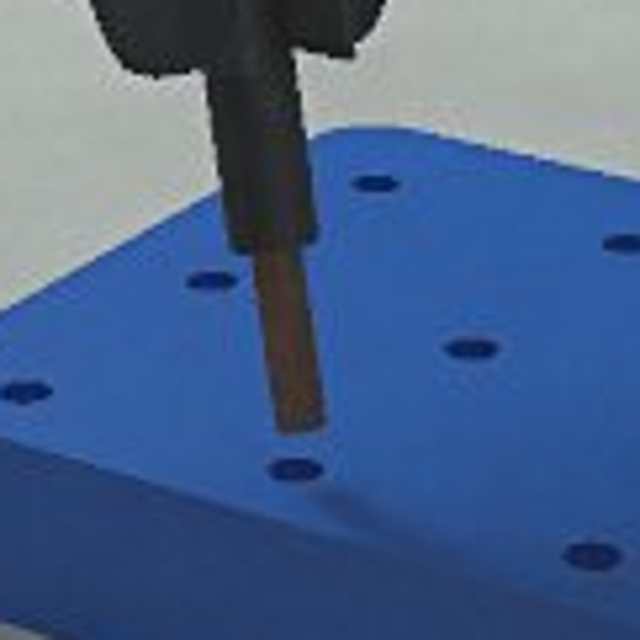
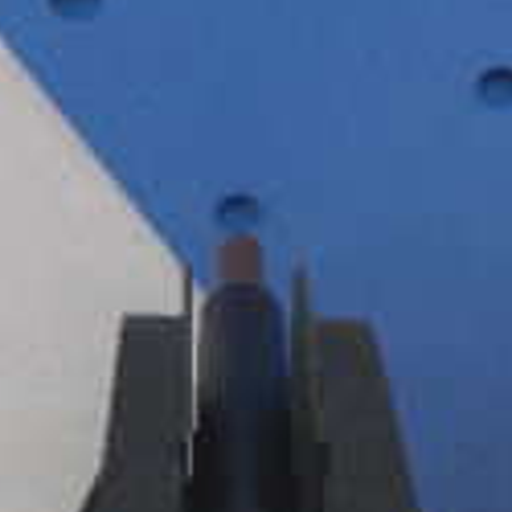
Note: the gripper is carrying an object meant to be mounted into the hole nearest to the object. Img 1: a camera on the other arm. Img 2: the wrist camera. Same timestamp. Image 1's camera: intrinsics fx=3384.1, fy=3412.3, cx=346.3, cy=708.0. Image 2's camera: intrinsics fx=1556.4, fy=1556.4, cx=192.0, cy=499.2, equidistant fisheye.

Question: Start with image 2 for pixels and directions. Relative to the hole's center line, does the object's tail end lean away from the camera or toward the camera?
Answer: Toward
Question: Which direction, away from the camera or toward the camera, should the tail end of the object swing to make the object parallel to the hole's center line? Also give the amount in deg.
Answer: Away, 14 degrees
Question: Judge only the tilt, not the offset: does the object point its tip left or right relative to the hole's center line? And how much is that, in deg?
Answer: Right, 1 degree
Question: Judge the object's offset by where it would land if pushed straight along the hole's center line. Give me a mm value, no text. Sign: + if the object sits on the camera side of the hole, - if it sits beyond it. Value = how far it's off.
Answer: -1.3
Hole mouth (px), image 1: [295, 470]
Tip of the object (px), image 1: [301, 427]
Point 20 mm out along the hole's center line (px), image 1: [291, 229]
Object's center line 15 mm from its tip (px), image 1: [273, 235]
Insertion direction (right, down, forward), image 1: [0.01, 0.86, 0.51]
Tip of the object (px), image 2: [240, 252]
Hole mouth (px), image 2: [238, 214]
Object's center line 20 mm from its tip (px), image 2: [241, 352]
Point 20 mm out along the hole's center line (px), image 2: [245, 357]
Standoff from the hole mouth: 4.2 mm
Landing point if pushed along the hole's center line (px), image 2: [238, 225]
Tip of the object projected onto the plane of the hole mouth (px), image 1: [302, 476]
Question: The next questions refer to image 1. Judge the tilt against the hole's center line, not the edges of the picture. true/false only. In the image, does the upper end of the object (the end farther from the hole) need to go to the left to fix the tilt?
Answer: false
